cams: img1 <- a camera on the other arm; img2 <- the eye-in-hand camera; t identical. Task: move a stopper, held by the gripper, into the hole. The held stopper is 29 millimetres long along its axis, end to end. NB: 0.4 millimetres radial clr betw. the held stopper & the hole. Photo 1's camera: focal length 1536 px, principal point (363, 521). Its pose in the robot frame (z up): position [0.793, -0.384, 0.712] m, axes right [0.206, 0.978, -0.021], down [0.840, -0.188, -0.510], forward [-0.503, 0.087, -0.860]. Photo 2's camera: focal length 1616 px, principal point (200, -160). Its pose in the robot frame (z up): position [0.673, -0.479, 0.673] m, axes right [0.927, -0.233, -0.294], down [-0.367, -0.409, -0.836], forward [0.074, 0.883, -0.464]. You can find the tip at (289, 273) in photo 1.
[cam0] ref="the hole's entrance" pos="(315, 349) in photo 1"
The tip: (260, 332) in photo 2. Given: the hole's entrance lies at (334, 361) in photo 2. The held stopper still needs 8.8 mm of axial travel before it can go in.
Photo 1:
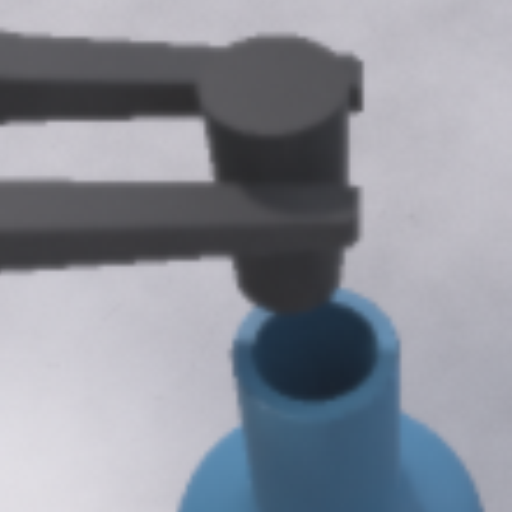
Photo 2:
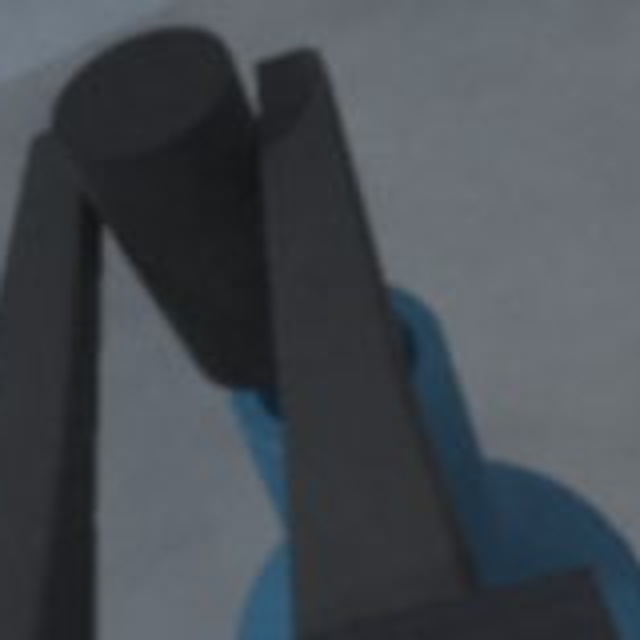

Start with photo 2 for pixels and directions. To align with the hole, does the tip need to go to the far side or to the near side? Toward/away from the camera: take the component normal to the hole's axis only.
far side

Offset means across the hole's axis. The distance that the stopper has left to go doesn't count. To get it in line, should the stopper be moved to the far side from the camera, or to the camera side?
To the far side from the camera, 1.9 mm.

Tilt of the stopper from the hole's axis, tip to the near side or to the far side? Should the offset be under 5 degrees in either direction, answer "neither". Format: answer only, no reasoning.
neither

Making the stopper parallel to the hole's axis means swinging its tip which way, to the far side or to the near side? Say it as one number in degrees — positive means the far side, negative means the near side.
1

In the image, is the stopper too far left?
Yes

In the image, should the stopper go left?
No

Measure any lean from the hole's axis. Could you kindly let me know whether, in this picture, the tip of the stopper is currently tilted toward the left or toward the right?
The tip is tilted toward the right.

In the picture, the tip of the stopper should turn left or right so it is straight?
left
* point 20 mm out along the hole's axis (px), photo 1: (307, 243)
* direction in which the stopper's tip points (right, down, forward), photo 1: [0.02, 0.56, 0.83]
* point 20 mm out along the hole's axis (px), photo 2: (276, 205)
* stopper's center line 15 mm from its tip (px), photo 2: (201, 212)
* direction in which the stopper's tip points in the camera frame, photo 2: [0.35, 0.82, 0.45]
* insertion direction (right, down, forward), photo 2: [0.29, 0.84, 0.46]
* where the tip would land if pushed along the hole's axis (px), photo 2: (286, 398)
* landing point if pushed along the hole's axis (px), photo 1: (293, 318)

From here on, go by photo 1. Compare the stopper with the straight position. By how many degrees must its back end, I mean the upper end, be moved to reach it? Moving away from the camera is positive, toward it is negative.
-4°

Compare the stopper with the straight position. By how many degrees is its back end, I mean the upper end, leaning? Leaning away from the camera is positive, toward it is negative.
+4°
